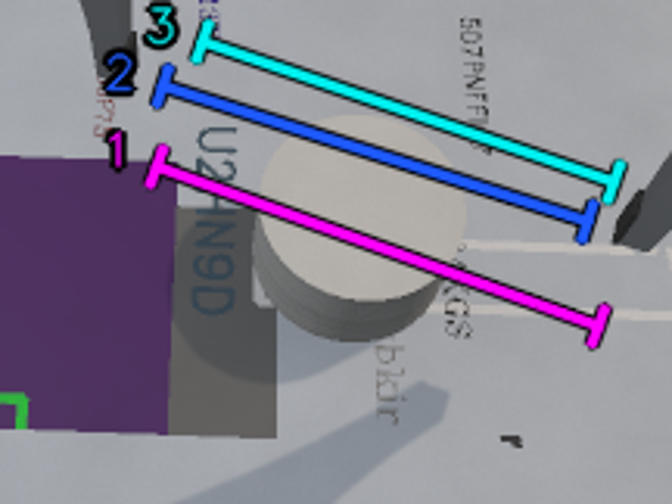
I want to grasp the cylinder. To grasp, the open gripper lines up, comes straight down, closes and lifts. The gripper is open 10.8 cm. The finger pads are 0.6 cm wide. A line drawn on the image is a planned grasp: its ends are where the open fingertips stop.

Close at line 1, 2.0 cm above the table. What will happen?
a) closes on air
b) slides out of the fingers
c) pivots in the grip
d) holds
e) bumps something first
d
